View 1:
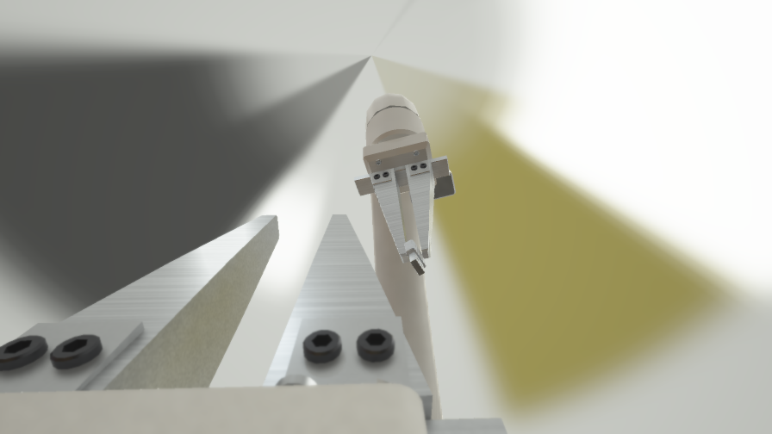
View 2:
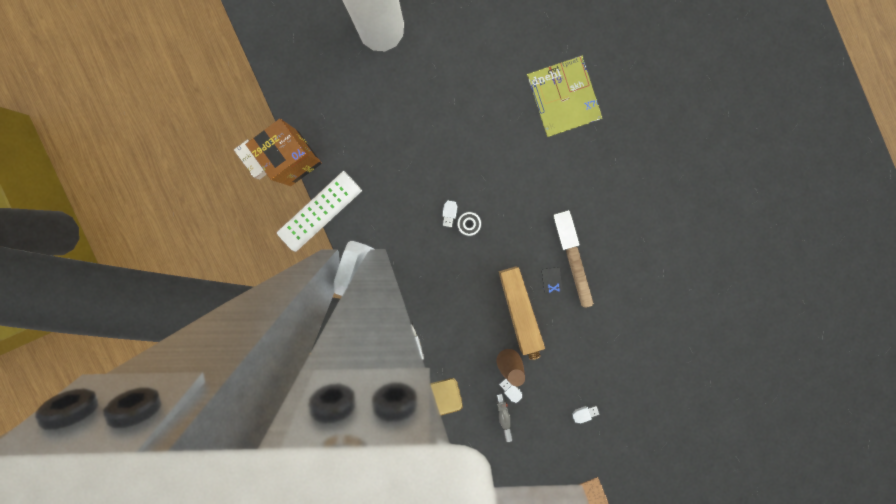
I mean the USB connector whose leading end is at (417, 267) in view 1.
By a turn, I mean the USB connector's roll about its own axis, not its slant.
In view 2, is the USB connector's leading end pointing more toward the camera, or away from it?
Away

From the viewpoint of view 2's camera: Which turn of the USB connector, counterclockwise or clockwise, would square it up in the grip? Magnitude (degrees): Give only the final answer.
Counterclockwise, 18.0°

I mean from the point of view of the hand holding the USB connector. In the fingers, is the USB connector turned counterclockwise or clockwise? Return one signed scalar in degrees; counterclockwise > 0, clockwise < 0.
-18.0

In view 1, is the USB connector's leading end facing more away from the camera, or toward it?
Toward

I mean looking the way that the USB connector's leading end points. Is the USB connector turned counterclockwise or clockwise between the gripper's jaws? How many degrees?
Clockwise, 18.0°
